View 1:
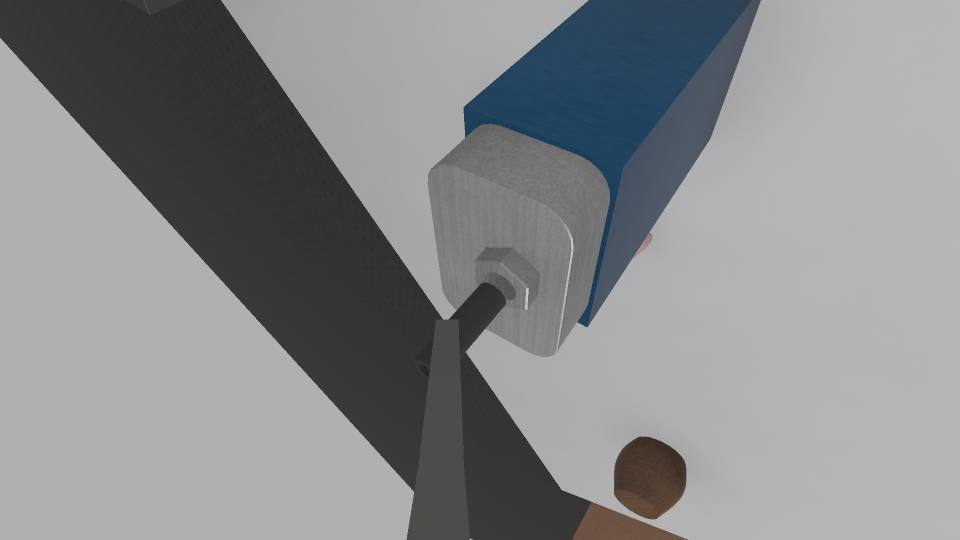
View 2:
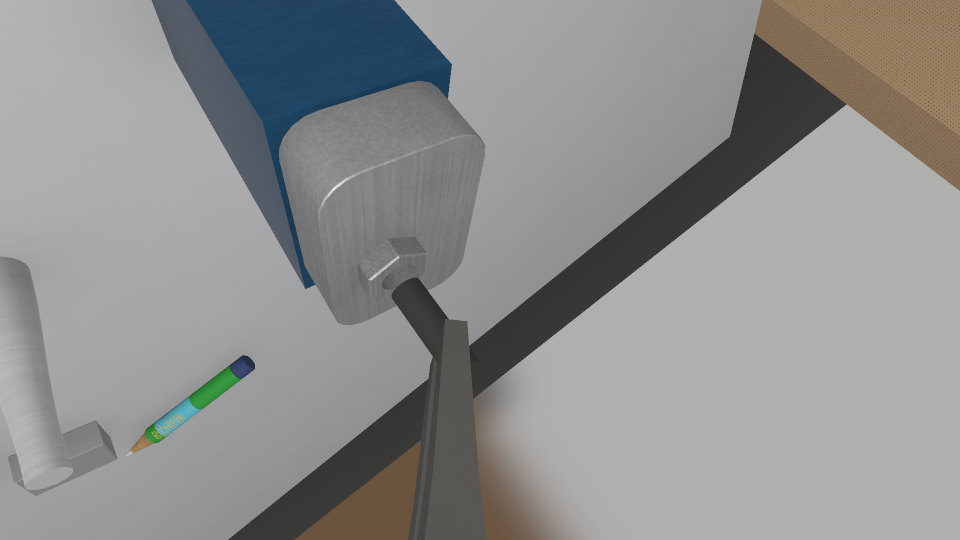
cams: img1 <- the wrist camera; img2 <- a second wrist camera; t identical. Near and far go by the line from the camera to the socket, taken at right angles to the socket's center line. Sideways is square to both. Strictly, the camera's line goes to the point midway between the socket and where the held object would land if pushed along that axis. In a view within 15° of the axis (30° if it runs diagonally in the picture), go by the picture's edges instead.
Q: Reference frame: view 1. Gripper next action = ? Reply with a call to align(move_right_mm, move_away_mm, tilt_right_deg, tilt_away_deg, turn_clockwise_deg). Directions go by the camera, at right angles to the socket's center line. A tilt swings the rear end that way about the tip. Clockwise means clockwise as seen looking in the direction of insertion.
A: align(0.1, 0.4, 2, -1, 0)
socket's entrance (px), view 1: (500, 286)
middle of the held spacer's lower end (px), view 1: (492, 294)
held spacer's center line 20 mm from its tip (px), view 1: (439, 355)
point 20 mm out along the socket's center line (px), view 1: (450, 346)
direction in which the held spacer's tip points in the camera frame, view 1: [0.59, -0.64, 0.50]
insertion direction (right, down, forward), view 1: [0.56, -0.65, 0.51]
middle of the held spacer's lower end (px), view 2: (405, 288)
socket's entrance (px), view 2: (398, 277)
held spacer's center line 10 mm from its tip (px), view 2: (429, 321)
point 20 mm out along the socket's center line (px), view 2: (444, 345)
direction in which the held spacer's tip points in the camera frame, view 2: [-0.58, -0.72, 0.37]
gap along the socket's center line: 3.4 mm
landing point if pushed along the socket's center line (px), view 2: (398, 278)
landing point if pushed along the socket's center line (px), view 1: (500, 285)
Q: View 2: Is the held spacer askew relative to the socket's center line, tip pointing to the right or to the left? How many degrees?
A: left, 2°
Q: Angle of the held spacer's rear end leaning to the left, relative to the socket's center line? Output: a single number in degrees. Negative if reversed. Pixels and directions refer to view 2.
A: -2
